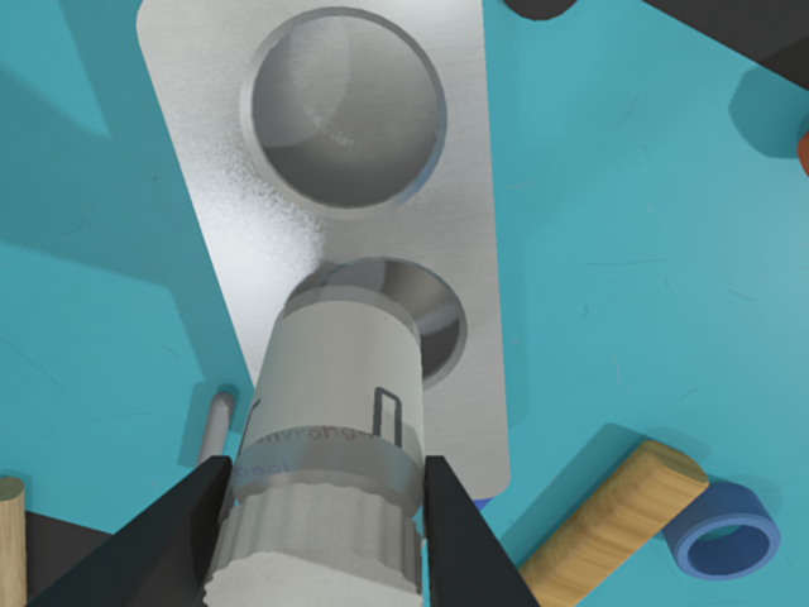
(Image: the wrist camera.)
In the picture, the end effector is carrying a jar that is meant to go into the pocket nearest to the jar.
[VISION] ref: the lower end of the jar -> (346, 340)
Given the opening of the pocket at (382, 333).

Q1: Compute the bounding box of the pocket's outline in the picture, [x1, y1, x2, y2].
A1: [304, 263, 460, 394]
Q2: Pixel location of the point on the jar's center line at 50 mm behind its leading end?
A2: (327, 497)
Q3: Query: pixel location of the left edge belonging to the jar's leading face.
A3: (280, 332)
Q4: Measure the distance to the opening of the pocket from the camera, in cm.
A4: 16.2 cm
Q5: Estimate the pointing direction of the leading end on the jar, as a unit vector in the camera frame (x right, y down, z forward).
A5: [0.00, -0.60, 0.80]
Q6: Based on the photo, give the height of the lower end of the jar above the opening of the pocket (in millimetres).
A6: 2 mm
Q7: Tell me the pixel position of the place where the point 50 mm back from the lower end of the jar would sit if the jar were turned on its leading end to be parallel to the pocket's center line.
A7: (321, 478)
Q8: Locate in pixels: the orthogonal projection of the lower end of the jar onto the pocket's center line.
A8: (381, 338)
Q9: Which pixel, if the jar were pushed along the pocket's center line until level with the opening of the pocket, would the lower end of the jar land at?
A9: (347, 335)
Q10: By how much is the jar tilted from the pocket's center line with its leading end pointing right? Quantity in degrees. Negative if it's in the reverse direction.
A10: -1.8
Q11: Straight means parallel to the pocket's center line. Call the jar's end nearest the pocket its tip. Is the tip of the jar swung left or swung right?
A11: It's swung left.
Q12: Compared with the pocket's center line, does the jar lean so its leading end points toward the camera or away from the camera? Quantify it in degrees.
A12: Toward, 6.6°
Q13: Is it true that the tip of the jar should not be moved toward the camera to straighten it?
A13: Yes
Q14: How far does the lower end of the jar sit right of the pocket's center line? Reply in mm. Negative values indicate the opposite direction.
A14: -10
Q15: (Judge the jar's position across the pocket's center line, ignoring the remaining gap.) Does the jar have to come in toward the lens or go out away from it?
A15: in
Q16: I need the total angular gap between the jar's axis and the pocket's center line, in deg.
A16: 6.9°
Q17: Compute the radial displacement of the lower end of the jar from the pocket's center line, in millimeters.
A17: 10 mm
